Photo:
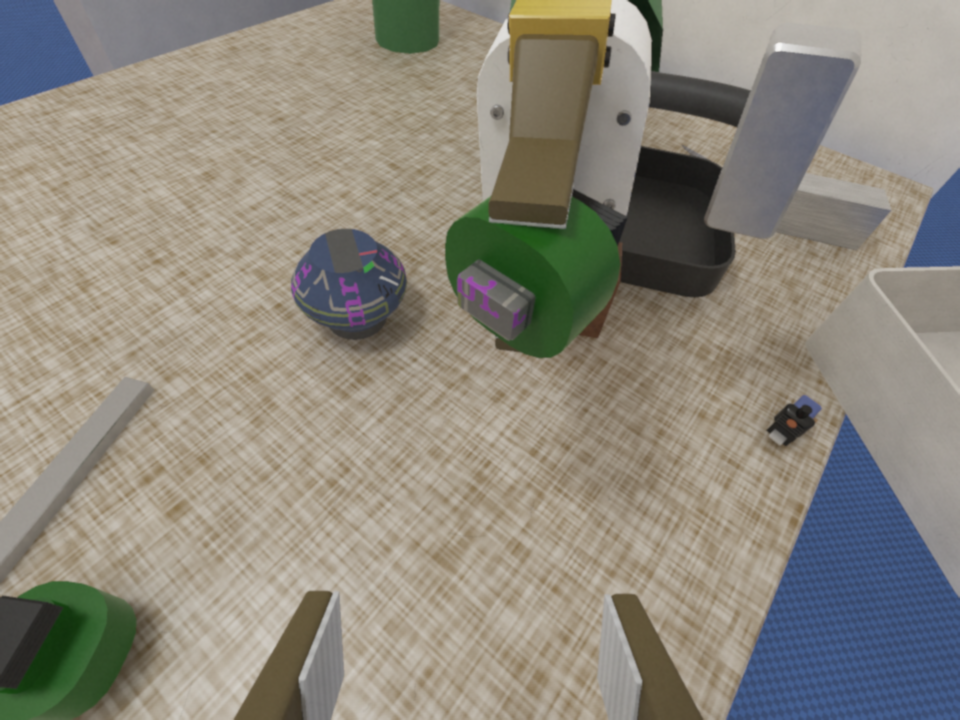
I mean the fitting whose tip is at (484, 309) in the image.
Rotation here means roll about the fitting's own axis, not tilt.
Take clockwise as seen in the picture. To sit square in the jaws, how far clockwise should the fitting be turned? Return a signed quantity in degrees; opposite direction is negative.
-7
